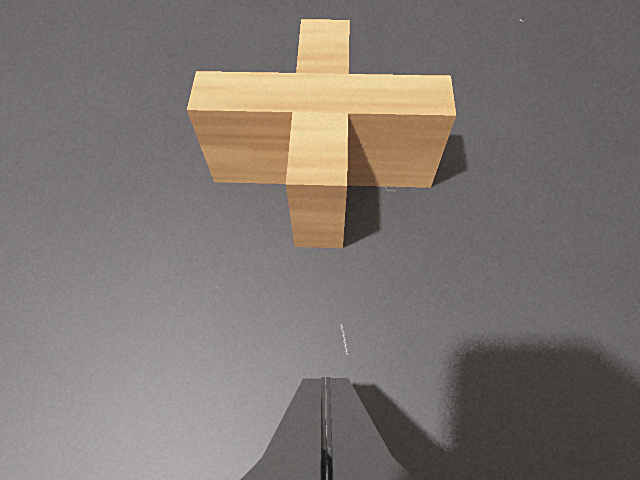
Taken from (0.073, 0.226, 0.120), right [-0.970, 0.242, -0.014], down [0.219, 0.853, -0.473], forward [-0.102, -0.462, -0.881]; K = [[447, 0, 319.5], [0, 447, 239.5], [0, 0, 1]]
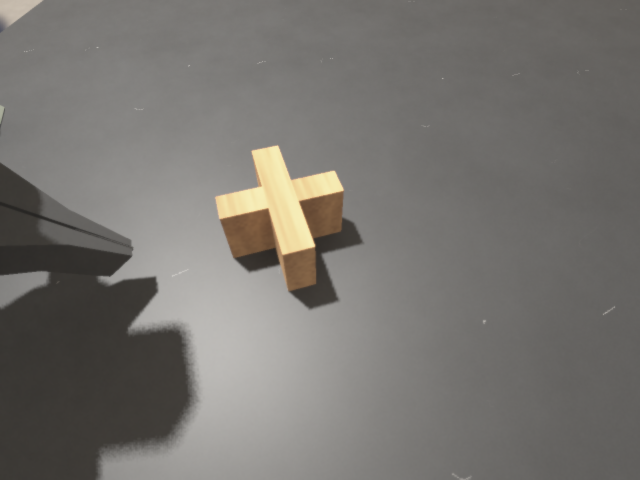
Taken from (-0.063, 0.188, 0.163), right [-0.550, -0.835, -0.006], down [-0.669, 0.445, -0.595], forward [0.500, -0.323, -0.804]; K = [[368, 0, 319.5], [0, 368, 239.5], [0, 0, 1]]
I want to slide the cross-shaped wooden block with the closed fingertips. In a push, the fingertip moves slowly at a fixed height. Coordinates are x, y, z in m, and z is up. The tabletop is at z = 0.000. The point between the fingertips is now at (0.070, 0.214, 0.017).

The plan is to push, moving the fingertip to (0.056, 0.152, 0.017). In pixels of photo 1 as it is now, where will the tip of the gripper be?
(319, 176)

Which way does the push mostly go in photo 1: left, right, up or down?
up

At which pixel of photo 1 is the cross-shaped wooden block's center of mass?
(321, 133)

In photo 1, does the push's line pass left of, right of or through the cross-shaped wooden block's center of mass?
Through it

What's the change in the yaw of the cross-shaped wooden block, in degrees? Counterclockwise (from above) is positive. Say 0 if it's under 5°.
0

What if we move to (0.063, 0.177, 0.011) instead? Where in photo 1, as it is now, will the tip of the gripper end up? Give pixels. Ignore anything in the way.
(316, 267)
